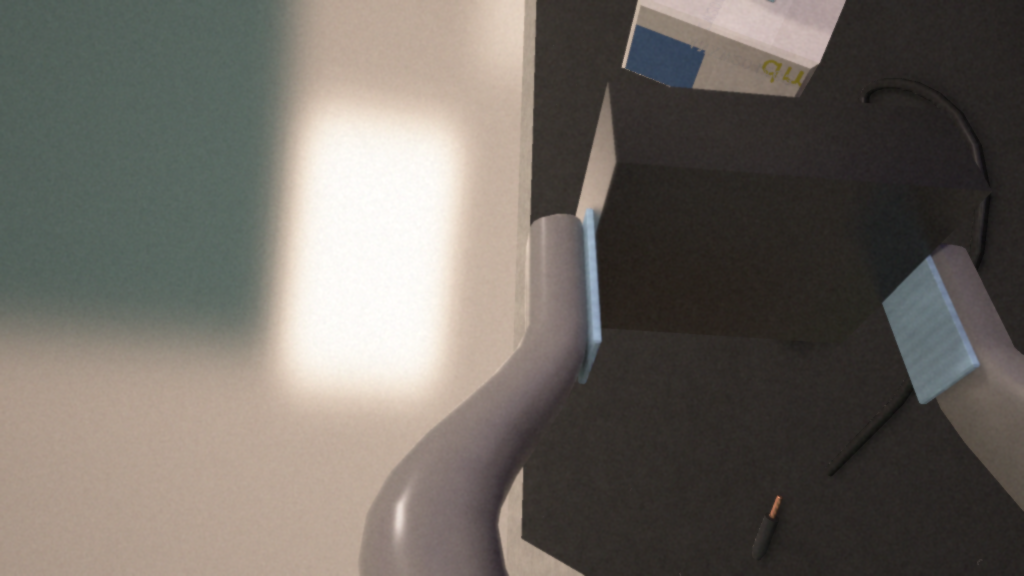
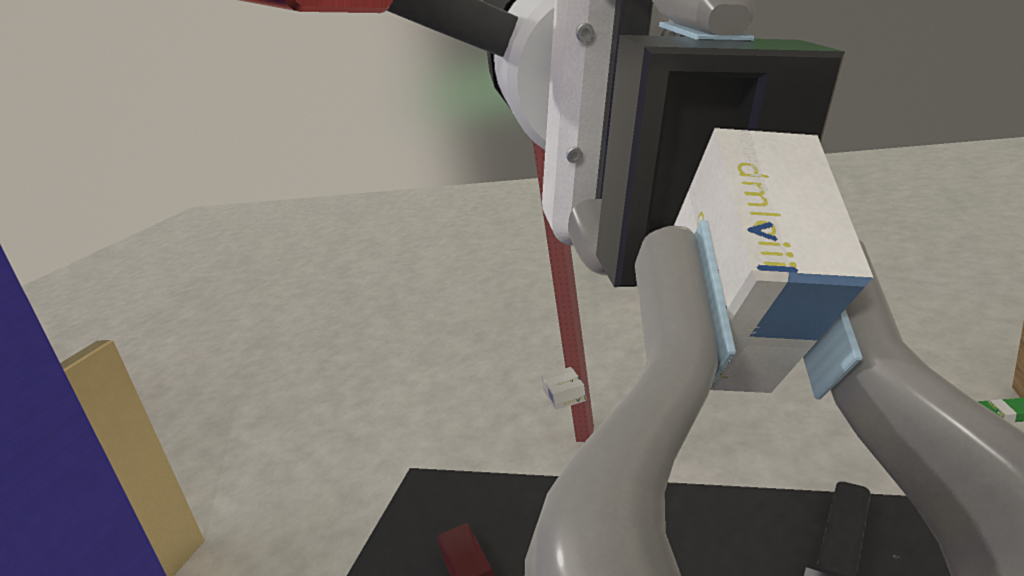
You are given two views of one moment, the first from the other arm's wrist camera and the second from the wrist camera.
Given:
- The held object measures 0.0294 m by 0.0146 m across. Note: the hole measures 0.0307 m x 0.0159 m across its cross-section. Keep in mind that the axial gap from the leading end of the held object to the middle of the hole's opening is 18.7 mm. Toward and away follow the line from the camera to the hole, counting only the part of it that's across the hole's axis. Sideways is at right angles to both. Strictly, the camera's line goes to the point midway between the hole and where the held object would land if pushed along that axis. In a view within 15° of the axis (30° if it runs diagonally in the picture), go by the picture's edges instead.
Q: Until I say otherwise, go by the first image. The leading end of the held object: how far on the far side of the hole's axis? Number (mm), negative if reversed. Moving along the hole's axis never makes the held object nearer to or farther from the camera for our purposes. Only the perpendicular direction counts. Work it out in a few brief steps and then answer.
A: The first image: leading end at x=710, y=68, hole at x=722, y=163
The second image: leading end at x=728, y=200, hole at x=702, y=164
Let g be the gap along the axis, d the offset away from the first image's camera, and s the offset to the right in the first image
s ≈ 1.6 mm
In the first image it looks 15.5 mm out along the axis: 0.72 g - 0.69 d + 0.01 s = 15.5
In the second image it looks 6.8 mm out along the axis: 0.49 g + 0.87 d + 0.08 s = 6.8
Solving: g = 18.7 mm, d = -2.9 mm
Final answer: -2.9

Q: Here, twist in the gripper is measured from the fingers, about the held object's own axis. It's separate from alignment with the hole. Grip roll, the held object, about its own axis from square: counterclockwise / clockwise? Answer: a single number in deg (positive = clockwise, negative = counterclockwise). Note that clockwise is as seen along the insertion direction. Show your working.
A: Across its leading end, its midline runs from x=632, y=38 to x=792, y=100
Square in the fingers, that would run from x=632, y=37 to x=791, y=100
So it's rolled about 0°
Final answer: 0

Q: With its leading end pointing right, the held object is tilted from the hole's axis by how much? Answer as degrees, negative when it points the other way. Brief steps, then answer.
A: Leading end at x=710, y=68
10 mm back along its center line: x=729, y=32
If it were straight, that would be at x=701, y=32
The difference has a component of 27.7 px right
At about 6.29 px/mm, that's 27.7 / 6.29 = 4.4 mm
Its rear end leans asin(4.4 / 10) = 26° that way, so its leading end points left
Final answer: -26

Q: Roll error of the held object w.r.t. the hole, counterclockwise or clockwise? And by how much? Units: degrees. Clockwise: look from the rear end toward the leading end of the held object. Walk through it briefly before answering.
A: Across its leading end, its midline runs from x=632, y=38 to x=792, y=100
Matched to the hole, that would run from x=632, y=37 to x=791, y=100
So it's rolled about 0°
Final answer: 0 degrees

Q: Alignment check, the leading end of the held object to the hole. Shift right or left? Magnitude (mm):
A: left, 1.6 mm
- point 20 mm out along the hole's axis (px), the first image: x=702, y=80
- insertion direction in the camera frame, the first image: [-0.02, 0.81, -0.59]
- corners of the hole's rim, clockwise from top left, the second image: x=674, y=77, x=761, y=79, x=727, y=239, x=649, y=241
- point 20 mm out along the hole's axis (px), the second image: x=752, y=203
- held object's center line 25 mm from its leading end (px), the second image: x=763, y=336
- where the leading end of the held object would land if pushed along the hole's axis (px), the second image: x=685, y=164
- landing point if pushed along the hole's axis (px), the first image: x=730, y=147

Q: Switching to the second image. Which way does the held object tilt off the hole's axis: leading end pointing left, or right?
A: right
